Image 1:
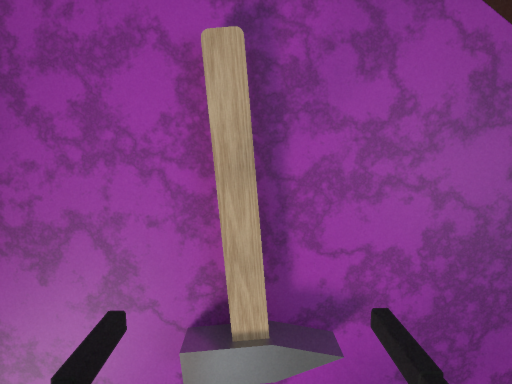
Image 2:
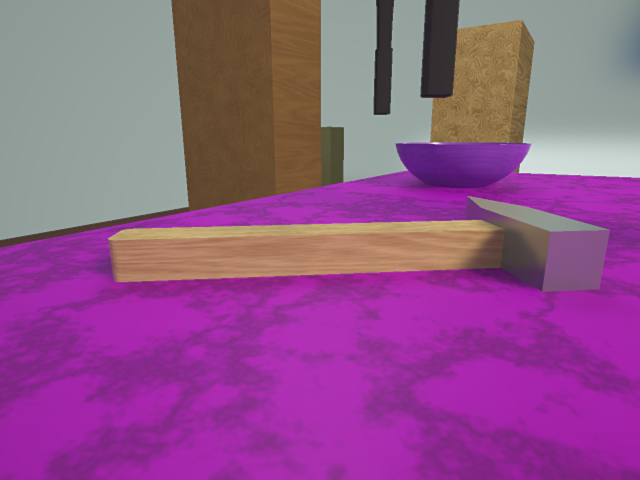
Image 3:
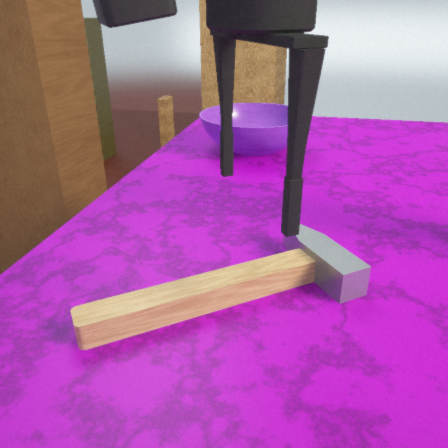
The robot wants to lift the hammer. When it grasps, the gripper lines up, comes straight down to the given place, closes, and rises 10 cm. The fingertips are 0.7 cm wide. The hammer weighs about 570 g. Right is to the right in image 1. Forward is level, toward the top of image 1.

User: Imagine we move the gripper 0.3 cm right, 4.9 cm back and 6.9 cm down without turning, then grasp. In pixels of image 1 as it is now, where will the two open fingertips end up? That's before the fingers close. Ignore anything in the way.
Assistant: [176, 327] and [331, 325]

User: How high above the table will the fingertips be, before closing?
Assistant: 1.2 cm

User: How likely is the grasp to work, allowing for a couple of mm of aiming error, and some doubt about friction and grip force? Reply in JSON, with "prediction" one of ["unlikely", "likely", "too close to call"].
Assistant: {"prediction": "likely"}

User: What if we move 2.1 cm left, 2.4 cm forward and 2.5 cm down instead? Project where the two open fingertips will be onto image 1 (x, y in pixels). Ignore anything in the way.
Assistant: [101, 249] and [314, 247]

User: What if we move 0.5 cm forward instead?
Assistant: [126, 310] and [371, 308]

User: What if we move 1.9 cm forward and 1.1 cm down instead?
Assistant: [133, 269] and [363, 268]

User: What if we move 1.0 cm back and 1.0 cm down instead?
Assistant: [136, 327] and [361, 324]

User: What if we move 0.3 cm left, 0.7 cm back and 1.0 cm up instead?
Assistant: [110, 351] and [372, 347]

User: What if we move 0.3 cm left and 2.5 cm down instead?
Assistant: [141, 293] and [347, 291]

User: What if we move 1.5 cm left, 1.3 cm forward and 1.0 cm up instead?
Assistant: [76, 306] and [344, 303]
